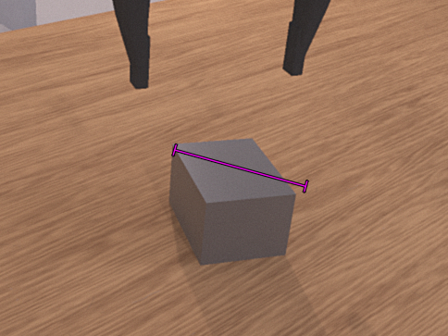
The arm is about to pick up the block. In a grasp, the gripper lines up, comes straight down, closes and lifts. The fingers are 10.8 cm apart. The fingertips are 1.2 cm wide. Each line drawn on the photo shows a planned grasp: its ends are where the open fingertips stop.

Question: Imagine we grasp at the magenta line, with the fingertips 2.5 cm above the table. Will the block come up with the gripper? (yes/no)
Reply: no
